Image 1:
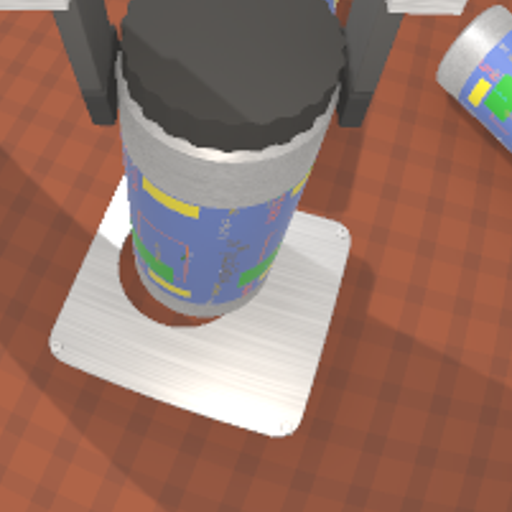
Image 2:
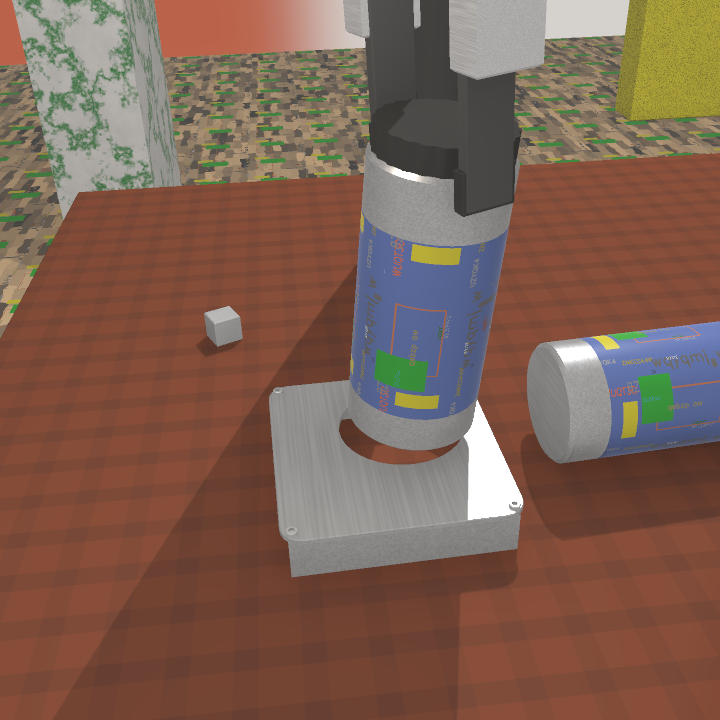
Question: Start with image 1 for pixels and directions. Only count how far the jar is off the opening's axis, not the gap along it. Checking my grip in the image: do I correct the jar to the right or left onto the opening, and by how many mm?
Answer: Left, 10 mm
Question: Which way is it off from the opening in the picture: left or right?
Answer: Right
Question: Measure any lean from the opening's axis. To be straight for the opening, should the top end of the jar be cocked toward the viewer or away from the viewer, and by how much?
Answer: Toward the viewer, 2.6°
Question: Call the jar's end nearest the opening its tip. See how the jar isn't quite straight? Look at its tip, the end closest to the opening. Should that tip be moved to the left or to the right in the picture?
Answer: Right
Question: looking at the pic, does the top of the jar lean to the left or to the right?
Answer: right
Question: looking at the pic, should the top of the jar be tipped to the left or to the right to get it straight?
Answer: left
